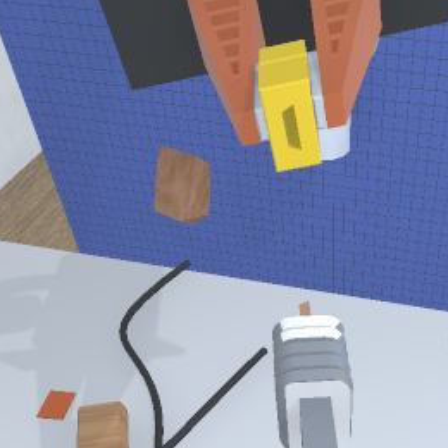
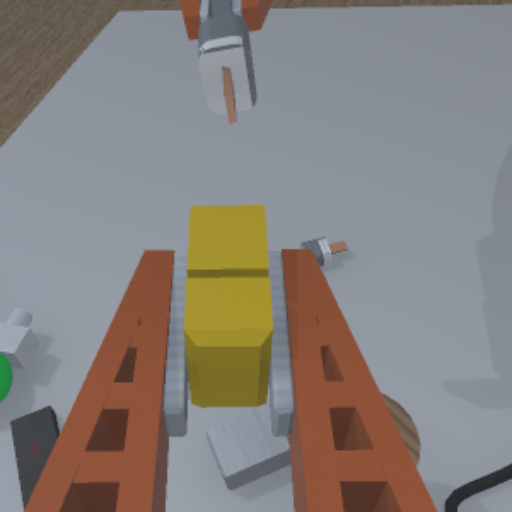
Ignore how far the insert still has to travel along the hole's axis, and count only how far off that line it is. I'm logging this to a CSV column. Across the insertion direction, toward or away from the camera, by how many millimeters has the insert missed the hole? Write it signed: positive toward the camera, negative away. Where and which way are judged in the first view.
-10

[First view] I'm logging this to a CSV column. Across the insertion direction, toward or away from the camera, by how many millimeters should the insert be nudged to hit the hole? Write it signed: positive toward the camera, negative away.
10

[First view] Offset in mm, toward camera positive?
-10 mm

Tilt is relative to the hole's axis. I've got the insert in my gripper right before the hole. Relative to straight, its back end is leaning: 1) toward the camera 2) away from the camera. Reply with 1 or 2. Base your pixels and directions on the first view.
1

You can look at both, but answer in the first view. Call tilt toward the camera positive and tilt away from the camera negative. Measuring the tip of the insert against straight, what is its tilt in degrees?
-2°

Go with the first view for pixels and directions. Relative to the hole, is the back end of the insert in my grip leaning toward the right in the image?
Yes

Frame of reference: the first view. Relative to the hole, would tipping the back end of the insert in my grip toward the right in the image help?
No

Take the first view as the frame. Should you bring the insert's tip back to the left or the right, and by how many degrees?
The right, 2°

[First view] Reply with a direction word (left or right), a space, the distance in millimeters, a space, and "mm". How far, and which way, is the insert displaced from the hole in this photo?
right 1 mm

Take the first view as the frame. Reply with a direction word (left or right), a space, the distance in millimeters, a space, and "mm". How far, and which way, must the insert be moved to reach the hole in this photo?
left 1 mm

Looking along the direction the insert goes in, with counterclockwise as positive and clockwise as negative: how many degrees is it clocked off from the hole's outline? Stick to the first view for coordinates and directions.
-9°
